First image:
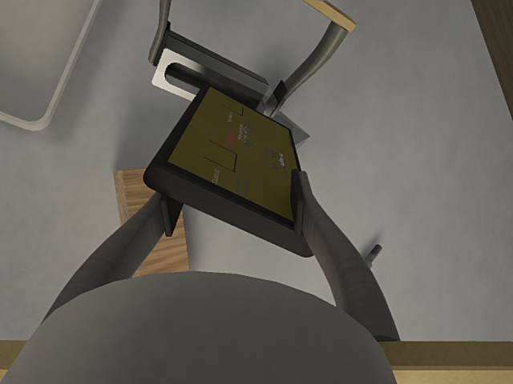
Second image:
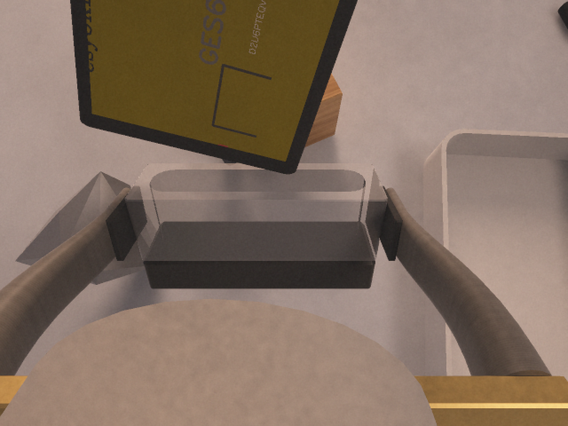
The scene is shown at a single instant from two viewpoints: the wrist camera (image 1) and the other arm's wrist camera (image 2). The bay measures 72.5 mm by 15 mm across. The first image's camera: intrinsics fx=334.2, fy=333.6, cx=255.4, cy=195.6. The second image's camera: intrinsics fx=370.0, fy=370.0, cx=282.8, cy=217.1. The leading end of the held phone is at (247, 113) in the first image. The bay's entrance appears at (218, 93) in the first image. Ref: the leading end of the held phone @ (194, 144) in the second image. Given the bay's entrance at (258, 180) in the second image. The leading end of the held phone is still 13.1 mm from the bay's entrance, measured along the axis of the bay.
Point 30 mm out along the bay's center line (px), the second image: (254, 90)
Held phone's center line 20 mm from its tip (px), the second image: (202, 84)

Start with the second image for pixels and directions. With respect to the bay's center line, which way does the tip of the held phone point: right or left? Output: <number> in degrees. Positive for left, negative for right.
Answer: 15
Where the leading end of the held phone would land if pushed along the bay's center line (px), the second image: (199, 181)
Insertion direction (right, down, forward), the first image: [-0.19, -0.66, 0.73]

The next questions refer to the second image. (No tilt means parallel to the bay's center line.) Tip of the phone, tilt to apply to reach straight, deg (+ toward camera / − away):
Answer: 8°

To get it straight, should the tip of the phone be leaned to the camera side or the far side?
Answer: Lean it 8° to the camera side.
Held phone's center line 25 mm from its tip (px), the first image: (245, 125)

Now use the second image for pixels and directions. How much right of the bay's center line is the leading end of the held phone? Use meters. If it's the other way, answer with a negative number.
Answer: -0.0195
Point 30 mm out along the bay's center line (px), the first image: (223, 115)
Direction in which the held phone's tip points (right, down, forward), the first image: [0.01, -0.50, 0.87]
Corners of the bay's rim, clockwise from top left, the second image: (157, 169), (360, 169), (368, 191), (144, 191)

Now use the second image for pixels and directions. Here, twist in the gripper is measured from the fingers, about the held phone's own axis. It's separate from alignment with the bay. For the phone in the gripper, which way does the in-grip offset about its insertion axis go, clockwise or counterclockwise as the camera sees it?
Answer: clockwise

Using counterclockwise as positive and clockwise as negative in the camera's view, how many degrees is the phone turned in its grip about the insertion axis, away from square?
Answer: -29°
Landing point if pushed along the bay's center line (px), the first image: (243, 104)

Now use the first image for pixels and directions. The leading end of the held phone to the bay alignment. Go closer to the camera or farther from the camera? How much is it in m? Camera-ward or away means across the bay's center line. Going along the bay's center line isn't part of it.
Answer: 0.0130 m closer
